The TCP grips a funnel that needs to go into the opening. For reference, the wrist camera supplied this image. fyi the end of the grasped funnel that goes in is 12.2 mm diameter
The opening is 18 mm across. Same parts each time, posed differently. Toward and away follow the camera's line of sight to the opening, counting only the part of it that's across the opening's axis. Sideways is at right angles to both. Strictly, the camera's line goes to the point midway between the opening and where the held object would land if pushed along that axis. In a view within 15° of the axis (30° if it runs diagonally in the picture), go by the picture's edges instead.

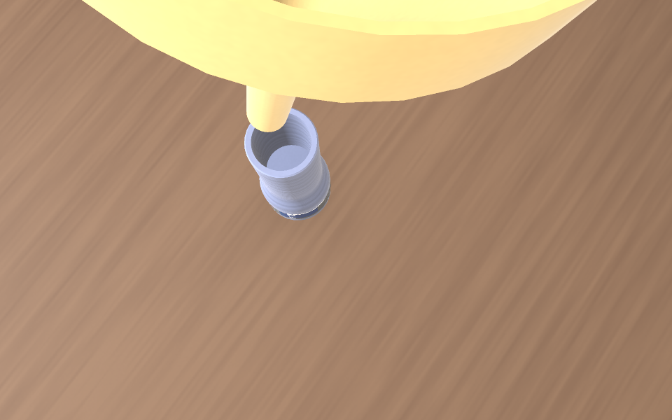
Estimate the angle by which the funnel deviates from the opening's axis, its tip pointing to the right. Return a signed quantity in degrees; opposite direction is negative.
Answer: -11
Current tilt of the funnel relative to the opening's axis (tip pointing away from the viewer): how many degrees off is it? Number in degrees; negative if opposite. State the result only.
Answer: 5
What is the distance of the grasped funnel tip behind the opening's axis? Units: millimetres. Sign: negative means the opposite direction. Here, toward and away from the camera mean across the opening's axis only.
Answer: -2
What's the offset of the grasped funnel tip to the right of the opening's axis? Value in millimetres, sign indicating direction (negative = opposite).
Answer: -1
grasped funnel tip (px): [267, 112]
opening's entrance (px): [281, 141]

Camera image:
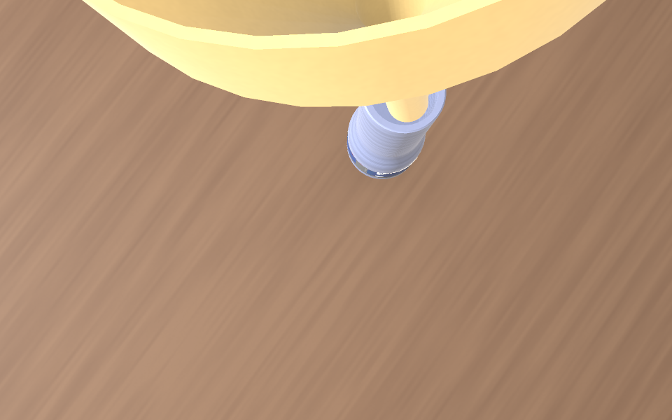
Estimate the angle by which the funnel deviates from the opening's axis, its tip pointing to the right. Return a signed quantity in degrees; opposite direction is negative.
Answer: 11
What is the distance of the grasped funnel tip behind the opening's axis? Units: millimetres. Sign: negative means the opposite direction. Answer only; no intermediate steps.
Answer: -5
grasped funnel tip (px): [407, 102]
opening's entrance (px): [404, 91]

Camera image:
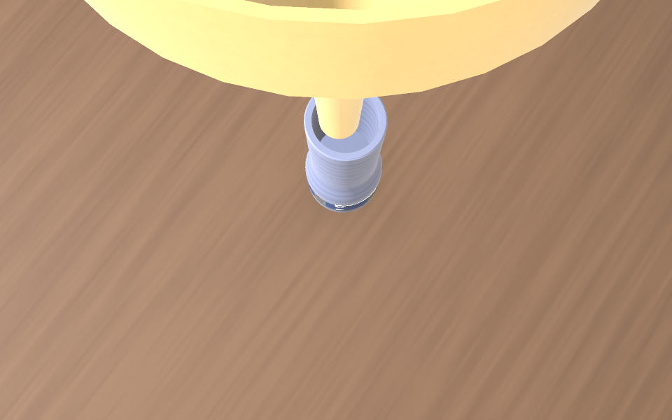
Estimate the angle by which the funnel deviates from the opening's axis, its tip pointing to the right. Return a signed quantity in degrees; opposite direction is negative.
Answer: 0
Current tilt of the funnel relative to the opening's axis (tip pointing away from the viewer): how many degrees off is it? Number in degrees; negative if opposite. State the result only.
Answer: 0
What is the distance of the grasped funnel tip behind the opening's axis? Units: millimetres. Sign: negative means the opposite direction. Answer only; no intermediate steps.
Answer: -3
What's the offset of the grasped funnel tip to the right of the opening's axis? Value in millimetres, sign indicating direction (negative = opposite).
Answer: -2
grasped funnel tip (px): [339, 119]
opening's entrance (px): [345, 119]

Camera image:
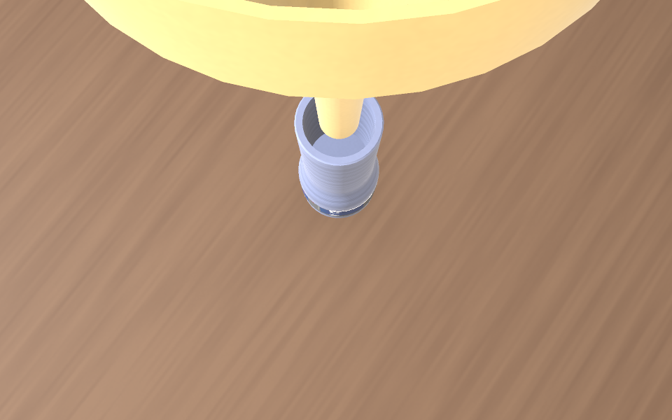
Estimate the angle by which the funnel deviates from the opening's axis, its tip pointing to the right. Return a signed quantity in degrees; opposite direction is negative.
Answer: 0
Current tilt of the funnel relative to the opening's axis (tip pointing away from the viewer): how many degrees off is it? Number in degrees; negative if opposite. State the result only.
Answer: 0
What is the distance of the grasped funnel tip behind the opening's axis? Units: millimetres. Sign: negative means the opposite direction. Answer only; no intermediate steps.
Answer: 0
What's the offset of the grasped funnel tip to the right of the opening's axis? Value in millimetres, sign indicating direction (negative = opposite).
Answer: 0
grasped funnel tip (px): [339, 119]
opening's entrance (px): [339, 121]

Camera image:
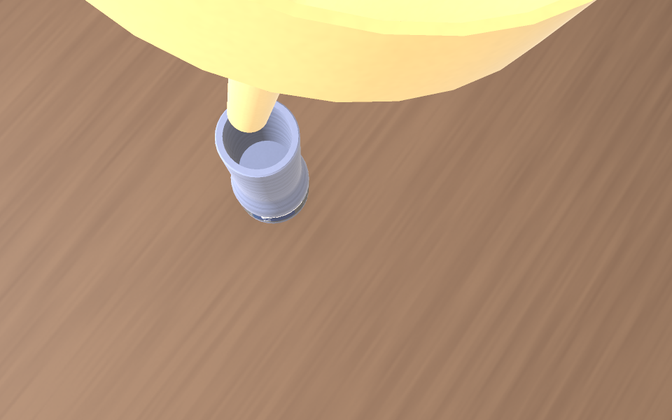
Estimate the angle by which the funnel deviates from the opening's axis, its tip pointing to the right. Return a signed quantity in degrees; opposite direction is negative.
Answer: -11
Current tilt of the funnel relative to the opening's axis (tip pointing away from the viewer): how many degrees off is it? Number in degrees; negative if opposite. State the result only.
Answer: 4
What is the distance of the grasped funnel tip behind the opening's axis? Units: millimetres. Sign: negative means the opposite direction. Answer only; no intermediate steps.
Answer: 2
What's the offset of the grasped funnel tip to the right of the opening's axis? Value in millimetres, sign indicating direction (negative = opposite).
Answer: -1
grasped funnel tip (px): [248, 112]
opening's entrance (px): [257, 135]

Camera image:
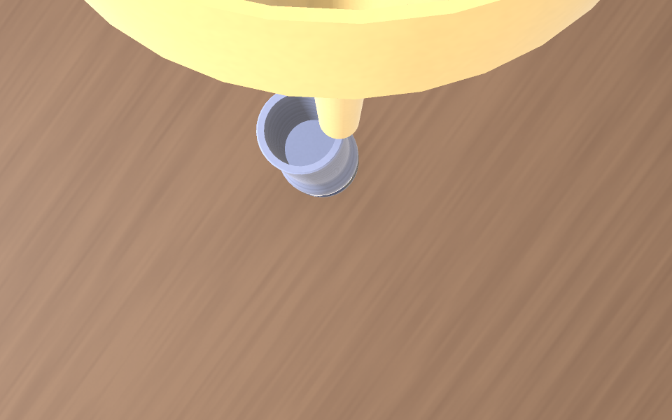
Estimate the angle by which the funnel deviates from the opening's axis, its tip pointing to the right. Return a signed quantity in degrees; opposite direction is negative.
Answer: -3
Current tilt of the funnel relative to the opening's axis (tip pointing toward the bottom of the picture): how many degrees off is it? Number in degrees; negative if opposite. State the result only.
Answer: 9
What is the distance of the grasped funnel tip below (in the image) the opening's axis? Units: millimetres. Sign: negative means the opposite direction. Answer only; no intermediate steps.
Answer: -2
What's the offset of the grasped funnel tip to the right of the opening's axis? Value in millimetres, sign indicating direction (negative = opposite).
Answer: 10
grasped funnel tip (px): [339, 119]
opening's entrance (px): [300, 129]

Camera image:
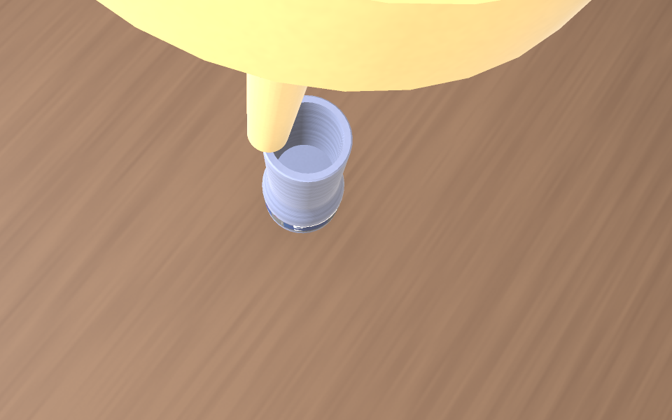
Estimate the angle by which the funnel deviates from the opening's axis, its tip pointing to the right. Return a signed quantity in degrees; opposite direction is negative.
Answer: -7
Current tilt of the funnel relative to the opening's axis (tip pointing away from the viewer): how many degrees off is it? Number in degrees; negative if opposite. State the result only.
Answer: -1
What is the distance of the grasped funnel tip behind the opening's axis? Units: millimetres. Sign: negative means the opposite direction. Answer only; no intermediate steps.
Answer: 1
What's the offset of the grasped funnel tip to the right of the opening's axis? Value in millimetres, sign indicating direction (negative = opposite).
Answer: -9
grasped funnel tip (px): [267, 133]
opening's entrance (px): [307, 137]

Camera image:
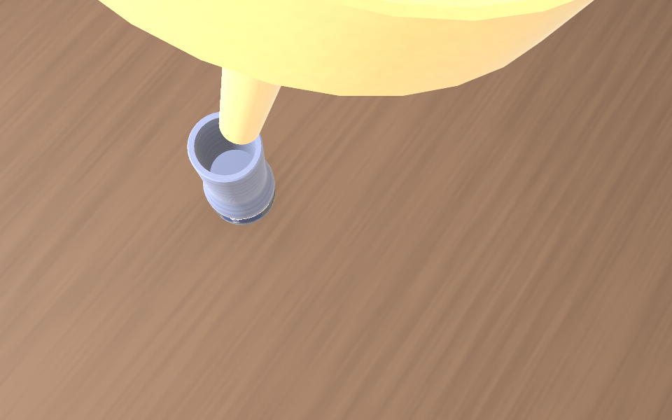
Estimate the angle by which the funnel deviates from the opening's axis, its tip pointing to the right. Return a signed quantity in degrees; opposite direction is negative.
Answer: -10
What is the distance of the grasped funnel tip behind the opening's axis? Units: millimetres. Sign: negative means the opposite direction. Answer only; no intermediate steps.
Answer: -7
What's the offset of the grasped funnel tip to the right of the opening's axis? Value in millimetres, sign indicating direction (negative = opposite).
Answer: 5
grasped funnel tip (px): [240, 124]
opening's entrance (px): [225, 145]
